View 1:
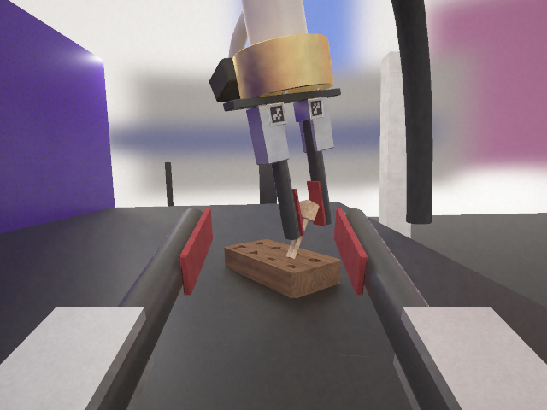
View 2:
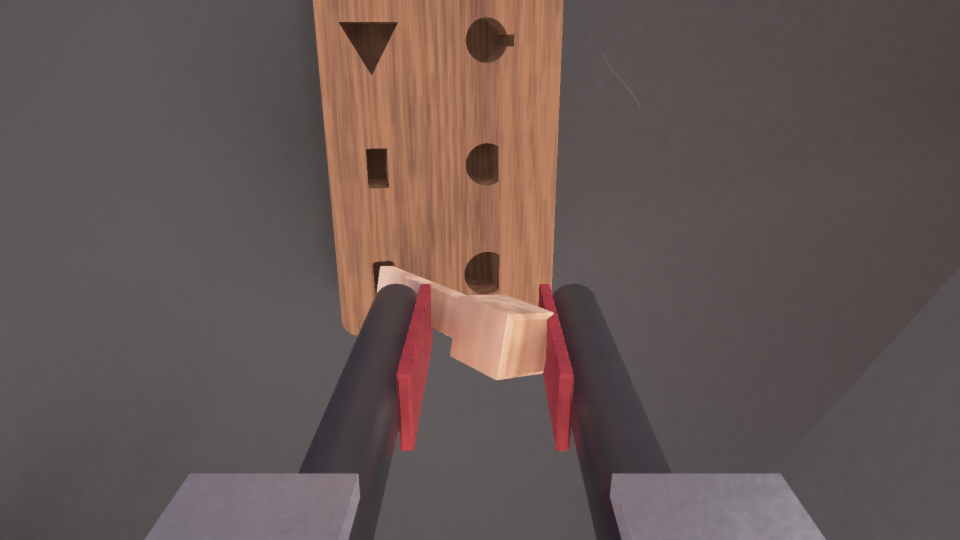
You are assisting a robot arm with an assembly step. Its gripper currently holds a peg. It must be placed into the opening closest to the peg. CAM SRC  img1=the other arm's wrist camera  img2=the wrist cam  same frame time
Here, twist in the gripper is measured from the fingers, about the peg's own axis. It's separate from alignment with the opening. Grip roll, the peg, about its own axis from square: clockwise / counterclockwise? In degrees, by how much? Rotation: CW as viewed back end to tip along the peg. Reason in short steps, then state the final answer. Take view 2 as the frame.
Across its tip, its midline runs from [382, 301] to [387, 266]
Square in the fingers, that would run from [385, 300] to [383, 266]
So it's rolled about 12° clockwise
=> clockwise, 12°

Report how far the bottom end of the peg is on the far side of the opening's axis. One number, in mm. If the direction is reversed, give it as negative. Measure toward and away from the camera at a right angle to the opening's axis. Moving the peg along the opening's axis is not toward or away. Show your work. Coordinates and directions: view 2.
View 2: tip at [384, 283], opening at [384, 280]
View 1: tip at [290, 257], opening at [291, 266]
Let g be the gap along the axis, d the offset away from view 2's camera, and s the offset to the right in view 2
s ≈ 0.0 mm
In view 2 it looks 0.9 mm out along the axis: 0.35 g + 0.94 d = 0.9
In view 1 it looks 7.1 mm out along the axis: 0.96 g - 0.22 d + 0.2 s = 7.1
Solving: g = 7.0 mm, d = -1.7 mm
=> -1.7

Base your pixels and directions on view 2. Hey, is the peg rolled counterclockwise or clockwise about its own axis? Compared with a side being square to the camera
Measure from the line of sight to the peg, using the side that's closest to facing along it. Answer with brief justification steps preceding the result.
Across its tip, its midline runs from [382, 301] to [387, 266]
Square to the camera, that would run from [377, 300] to [392, 267]
So it's rolled about 20° counterclockwise
=> counterclockwise

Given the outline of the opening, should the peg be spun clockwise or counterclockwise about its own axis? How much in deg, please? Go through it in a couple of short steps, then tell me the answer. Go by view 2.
Across its tip, its midline runs from [382, 301] to [387, 266]
Matched to the opening, that would run from [386, 300] to [383, 266]
So it's rolled about 13° clockwise
=> counterclockwise, 13°

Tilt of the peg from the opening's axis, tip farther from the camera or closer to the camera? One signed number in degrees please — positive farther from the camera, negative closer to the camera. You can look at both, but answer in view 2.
1

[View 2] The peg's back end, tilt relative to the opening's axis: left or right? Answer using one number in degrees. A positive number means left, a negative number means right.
-30

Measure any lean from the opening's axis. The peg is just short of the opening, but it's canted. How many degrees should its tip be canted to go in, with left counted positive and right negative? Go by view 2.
-30°
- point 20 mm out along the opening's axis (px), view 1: [291, 243]
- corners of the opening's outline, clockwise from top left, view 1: [285, 265], [290, 264], [298, 266], [293, 268]
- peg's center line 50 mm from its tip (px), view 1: [308, 206]
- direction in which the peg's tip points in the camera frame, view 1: [-0.35, 0.91, -0.23]
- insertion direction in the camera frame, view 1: [0.02, 0.99, 0.11]
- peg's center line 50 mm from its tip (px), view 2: [516, 341]
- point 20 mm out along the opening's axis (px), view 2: [388, 309]
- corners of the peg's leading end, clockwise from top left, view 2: [380, 265], [394, 266], [389, 301], [375, 301]
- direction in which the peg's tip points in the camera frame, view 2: [-0.65, -0.23, 0.72]
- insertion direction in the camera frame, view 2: [-0.20, -0.35, 0.92]
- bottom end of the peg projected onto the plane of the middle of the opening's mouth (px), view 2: [383, 274]
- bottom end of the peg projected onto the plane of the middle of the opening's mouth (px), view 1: [290, 265]

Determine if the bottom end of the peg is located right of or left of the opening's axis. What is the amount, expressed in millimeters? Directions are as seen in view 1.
left, 1.2 mm

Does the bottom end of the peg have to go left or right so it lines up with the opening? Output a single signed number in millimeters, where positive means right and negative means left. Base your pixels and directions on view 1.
1.2
